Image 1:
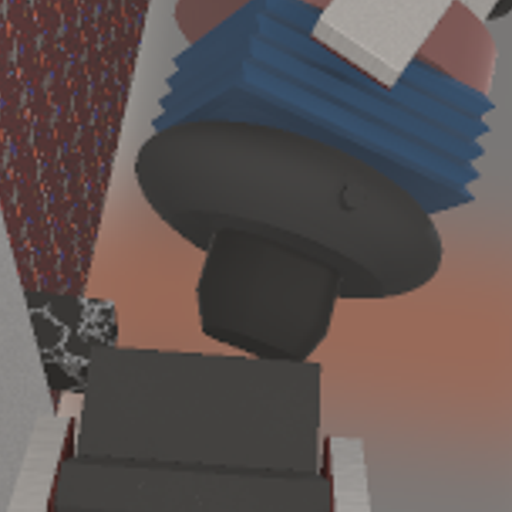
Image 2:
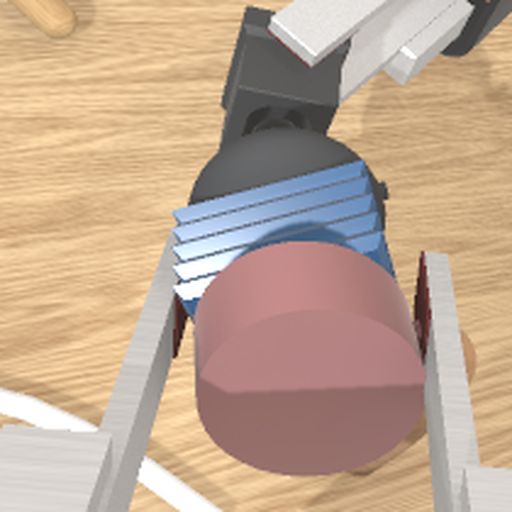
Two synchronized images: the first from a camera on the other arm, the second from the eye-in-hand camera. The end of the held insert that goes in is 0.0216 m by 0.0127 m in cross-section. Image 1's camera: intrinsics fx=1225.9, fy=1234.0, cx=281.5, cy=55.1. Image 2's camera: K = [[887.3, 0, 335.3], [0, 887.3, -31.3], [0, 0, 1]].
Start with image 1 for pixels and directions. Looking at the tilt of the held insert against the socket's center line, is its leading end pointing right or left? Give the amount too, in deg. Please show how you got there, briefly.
Leading end at [252, 346]
30 mm back along its center line: [303, 164]
If it were straight, that would be at [263, 172]
The difference has a component of 38.1 px right
At about 6.17 px/mm, that's 38.1 / 6.17 = 6.2 mm
Its back end leans asin(6.2 / 30) = 12° that way, so its leading end points left
Answer: 12° left
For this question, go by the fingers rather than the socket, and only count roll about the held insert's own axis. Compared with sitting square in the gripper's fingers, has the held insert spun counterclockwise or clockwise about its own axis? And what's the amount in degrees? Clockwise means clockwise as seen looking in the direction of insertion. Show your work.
Across its leading end, its midline runs from [205, 327] to [298, 364]
Square in the fingers, that would run from [201, 329] to [303, 363]
So it's rolled about 15° counterclockwise
Answer: 15° counterclockwise
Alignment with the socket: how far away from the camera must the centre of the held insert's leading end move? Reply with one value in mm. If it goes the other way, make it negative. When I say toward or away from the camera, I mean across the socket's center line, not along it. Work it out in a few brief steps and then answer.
Image 1: leading end at [252, 346], socket at [204, 383]
Image 2: leading end at [277, 143], socket at [274, 135]
Let g be the gap along the axis, d the offset away from image 1's camera, and s the offset to the right in image 1
s ≈ 6.6 mm
In image 1 it looks 5.9 mm out along the axis: 0.93 g - 0.36 d + 0.01 s = 5.9
In image 2 it looks 0.8 mm across the axis (right is positive): -0.99 d + 0.13 s = 0.8
Solving: g = 6.3 mm, d = 0.1 mm
Answer: -0.1
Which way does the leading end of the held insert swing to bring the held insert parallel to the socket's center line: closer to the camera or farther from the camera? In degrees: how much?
11° closer
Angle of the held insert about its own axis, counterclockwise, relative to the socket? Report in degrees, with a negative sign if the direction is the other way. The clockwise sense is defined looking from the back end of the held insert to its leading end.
25
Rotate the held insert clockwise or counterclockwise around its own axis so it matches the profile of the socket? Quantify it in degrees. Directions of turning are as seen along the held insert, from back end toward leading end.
25° clockwise
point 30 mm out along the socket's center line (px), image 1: [220, 202]
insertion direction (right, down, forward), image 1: [-0.05, 0.80, -0.59]
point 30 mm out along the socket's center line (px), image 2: [258, 255]
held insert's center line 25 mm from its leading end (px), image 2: [291, 235]
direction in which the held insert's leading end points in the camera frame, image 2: [-0.16, -0.59, 0.79]
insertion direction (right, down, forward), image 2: [0.06, -0.71, 0.70]
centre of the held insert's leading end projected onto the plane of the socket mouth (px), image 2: [280, 120]
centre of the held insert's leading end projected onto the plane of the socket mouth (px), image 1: [249, 387]
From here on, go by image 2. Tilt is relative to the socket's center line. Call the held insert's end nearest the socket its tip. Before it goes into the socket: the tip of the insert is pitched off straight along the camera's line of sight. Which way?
Away from the lens
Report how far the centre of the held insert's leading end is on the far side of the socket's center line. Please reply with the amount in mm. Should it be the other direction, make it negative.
-6.6
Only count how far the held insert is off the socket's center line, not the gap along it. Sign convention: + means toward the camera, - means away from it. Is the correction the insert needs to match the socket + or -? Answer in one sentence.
The correction is -.
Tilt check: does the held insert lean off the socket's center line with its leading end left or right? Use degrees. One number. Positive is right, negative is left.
-12
